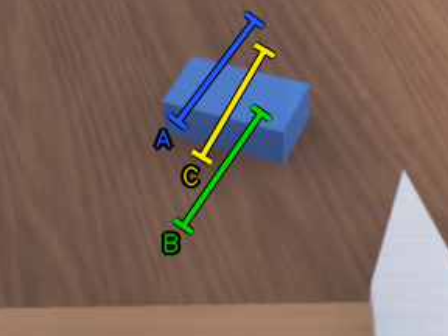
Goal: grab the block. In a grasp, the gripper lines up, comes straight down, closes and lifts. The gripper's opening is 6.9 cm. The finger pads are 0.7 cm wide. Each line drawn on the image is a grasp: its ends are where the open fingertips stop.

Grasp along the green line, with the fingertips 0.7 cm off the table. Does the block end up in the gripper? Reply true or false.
false
